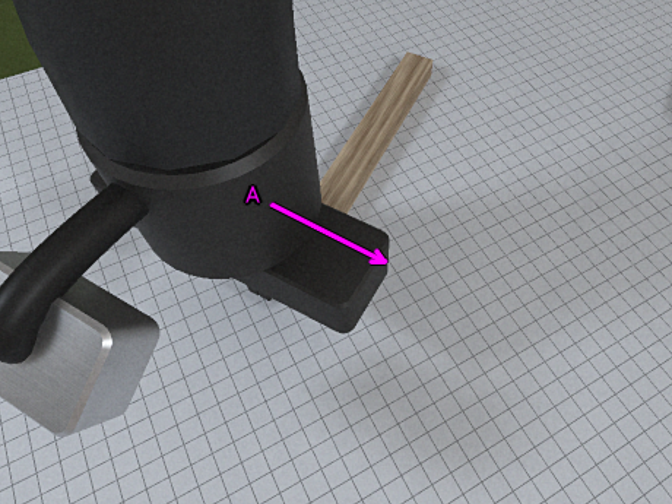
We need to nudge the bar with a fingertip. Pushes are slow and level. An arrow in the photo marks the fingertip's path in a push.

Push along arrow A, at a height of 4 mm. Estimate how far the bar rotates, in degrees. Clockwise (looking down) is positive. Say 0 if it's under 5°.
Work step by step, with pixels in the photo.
The push goes from [272, 204] to [384, 261].
In the photo, it goes mostly right.
The center of mass is at [364, 150].
The push's line passes below the center of mass.
Pushing right, below the center of mass, turns it counterclockwise.
Answer: -32
